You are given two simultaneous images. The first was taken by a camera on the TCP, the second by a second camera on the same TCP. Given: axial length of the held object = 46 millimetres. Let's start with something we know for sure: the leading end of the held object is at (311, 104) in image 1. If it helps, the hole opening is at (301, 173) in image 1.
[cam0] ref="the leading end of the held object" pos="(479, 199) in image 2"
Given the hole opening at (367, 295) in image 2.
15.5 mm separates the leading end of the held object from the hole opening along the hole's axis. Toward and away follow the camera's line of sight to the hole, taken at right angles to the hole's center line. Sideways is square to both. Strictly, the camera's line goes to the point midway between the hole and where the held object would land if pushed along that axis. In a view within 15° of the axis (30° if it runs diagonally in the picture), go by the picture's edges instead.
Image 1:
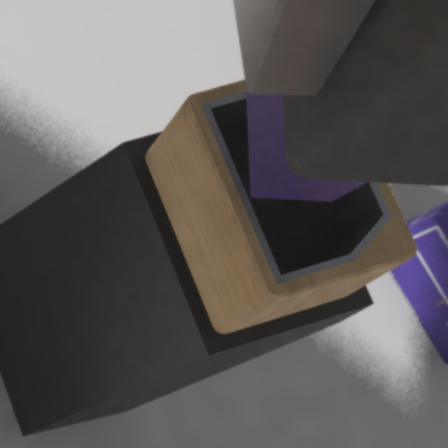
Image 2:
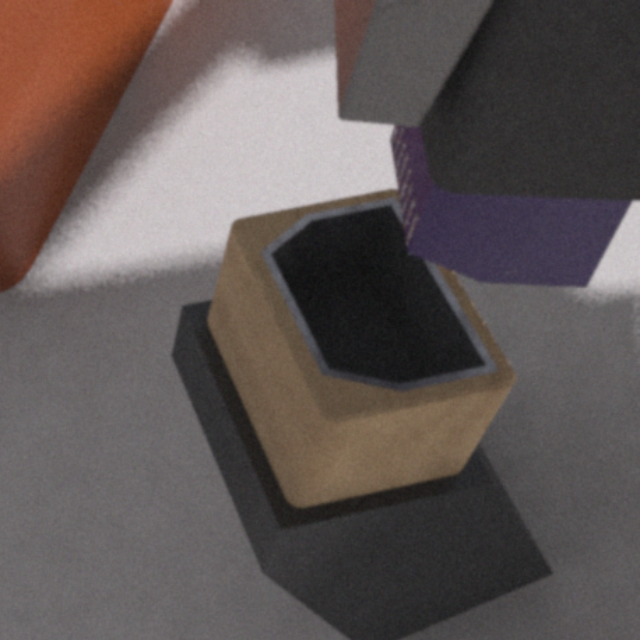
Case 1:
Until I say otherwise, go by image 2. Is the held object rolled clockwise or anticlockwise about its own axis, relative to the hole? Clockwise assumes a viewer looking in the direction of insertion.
Clockwise
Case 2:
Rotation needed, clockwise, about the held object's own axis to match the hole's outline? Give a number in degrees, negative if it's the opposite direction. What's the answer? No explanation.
-19
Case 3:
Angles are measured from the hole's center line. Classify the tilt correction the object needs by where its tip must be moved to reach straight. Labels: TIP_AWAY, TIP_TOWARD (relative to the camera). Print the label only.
TIP_AWAY
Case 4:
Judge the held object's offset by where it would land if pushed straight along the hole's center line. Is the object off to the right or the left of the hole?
It's off to the right.
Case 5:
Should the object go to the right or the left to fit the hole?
It should go to the left.
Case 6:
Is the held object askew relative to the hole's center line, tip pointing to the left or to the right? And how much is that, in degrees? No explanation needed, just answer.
2° right
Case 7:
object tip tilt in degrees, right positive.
2
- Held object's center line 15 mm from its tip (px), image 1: (388, 41)
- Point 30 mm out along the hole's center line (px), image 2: (463, 60)
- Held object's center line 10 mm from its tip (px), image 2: (514, 110)
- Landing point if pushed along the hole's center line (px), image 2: (428, 307)
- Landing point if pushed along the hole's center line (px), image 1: (253, 163)
